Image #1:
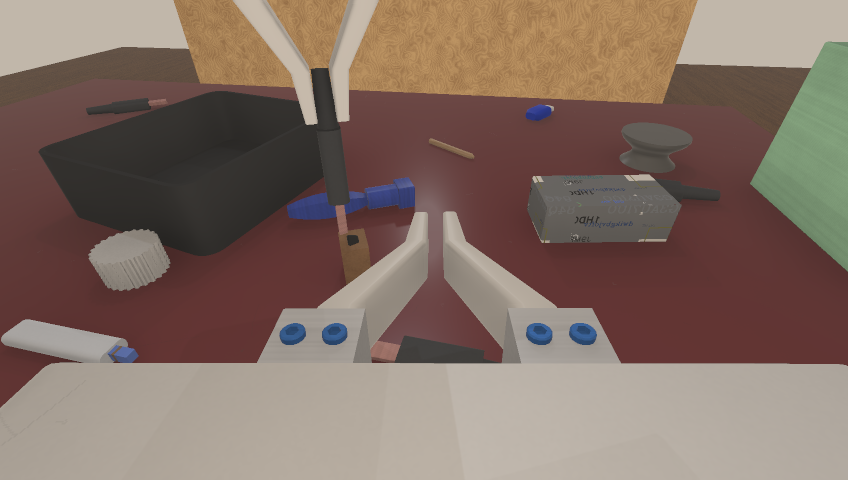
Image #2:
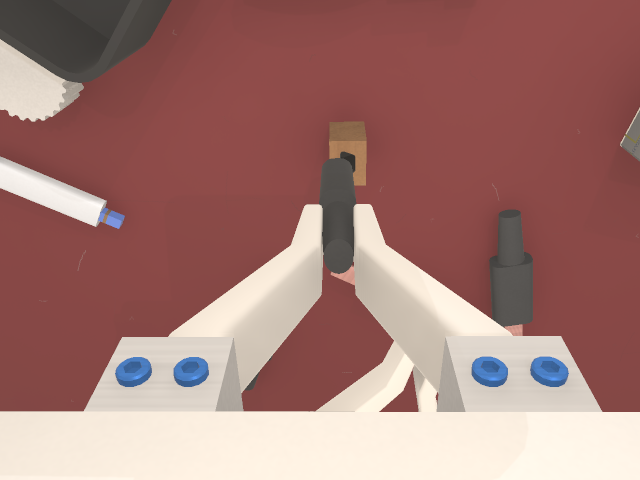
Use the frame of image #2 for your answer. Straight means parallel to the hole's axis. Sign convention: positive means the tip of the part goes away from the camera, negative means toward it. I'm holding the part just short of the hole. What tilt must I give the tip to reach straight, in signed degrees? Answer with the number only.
-8
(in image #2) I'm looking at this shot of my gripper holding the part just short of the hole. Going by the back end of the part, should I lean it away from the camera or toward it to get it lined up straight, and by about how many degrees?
Away from the camera, 8°
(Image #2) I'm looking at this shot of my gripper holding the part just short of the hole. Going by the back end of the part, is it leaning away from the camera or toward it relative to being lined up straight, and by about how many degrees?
Toward the camera, 8°
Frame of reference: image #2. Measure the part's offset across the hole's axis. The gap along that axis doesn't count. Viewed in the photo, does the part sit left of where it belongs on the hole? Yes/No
Yes
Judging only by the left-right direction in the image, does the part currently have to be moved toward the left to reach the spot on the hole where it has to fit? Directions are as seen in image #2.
No
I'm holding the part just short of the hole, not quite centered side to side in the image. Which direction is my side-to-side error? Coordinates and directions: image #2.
Leftward.
